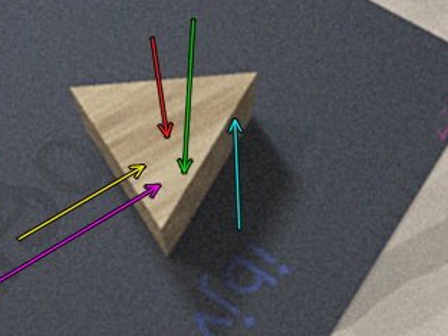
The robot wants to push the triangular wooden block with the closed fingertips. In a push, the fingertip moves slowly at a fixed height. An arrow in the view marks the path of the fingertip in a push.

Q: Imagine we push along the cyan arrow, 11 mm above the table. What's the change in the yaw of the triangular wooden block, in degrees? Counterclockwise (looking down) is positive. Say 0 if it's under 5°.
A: 21

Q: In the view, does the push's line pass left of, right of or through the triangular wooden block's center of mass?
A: Right of it

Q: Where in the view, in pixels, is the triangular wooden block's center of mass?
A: (166, 146)

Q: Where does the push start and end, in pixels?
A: From (239, 228) to (234, 120)
